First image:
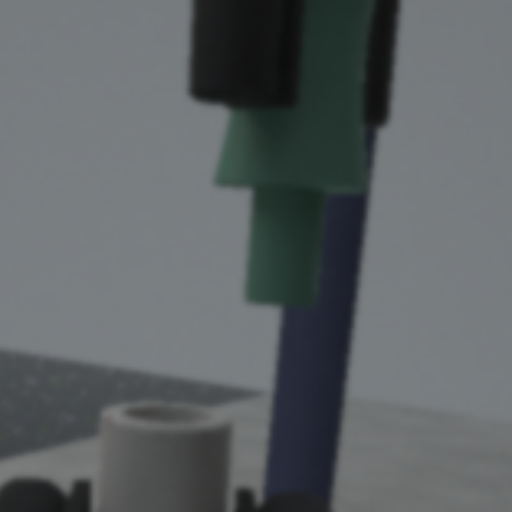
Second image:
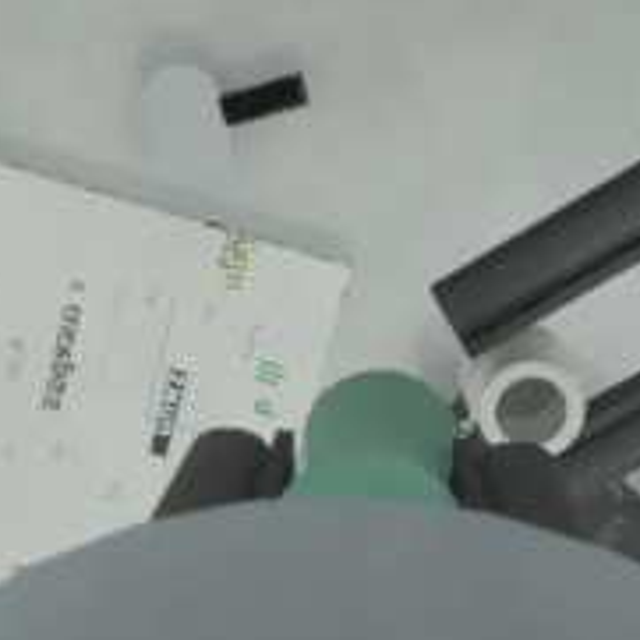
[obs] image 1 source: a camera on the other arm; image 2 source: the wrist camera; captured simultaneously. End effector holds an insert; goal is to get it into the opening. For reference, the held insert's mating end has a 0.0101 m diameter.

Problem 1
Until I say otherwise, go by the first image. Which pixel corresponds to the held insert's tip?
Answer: (279, 304)

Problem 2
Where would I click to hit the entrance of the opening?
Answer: (167, 414)

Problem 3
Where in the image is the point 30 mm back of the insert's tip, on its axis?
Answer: (299, 76)

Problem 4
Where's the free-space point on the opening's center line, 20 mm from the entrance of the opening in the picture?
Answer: (176, 252)

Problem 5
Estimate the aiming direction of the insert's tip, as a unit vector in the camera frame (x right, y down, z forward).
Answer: [-0.05, 0.97, 0.22]

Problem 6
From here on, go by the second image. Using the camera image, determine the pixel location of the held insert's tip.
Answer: (384, 412)

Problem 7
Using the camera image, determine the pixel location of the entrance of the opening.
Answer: (531, 411)

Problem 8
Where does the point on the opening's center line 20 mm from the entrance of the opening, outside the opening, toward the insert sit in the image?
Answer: (547, 452)

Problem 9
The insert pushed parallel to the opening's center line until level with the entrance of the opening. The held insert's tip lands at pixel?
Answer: (386, 388)

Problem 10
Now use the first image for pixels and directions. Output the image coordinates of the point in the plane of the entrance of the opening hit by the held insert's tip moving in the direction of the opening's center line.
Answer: (272, 396)

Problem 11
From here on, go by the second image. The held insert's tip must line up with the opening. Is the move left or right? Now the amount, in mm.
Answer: Right, 21.8 mm

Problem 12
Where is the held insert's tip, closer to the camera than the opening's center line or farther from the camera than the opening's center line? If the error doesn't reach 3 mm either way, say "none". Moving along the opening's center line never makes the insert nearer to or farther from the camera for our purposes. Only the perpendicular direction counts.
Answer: Closer

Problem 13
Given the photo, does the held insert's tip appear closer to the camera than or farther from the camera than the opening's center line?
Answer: Closer
